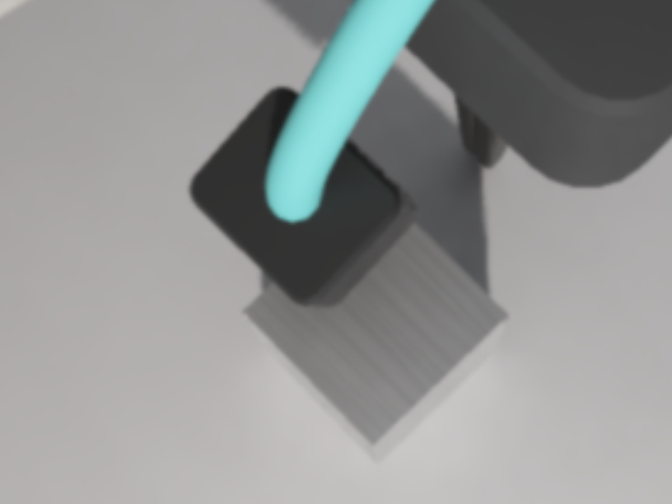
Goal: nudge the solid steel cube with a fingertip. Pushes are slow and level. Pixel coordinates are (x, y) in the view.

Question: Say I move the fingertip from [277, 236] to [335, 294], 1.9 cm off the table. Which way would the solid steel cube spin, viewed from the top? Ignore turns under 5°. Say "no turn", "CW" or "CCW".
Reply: no turn
